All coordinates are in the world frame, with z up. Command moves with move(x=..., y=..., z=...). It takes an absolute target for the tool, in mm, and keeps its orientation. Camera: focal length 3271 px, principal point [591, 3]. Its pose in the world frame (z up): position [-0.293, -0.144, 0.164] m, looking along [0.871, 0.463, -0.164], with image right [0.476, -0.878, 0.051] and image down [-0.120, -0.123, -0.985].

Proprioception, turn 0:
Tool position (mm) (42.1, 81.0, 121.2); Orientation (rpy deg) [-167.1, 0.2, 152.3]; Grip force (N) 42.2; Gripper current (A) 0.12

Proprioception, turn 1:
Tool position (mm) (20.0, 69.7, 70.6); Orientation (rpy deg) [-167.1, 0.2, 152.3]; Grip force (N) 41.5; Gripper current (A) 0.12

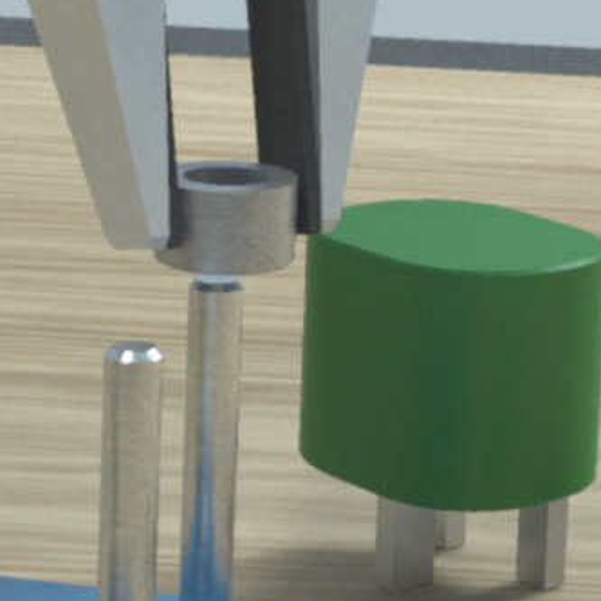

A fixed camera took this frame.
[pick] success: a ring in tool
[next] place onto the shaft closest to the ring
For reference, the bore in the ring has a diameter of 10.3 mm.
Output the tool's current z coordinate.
70.6 mm
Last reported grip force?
41.5 N
